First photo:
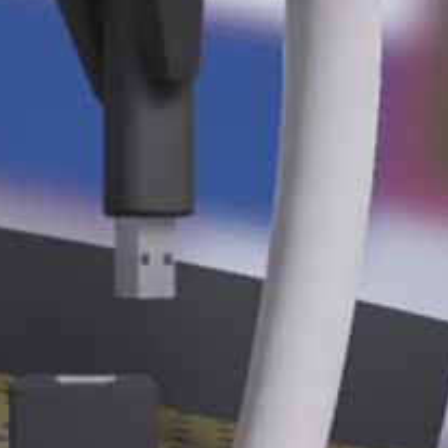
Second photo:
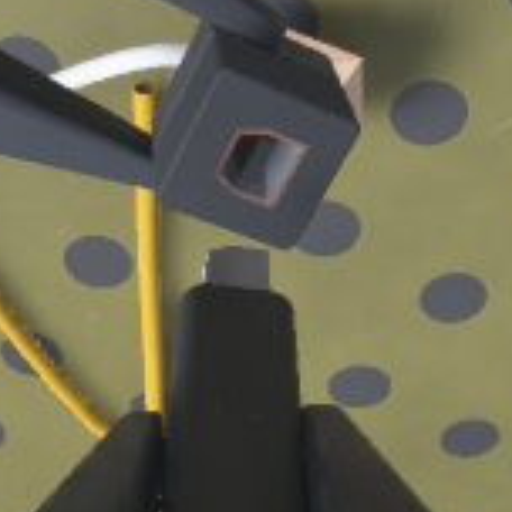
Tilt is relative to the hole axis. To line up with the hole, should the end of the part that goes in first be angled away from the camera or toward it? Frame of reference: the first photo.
toward
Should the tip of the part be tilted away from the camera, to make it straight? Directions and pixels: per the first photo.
No
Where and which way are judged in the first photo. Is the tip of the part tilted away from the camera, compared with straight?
Yes
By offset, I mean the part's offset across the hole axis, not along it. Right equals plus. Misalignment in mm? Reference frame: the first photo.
9 mm
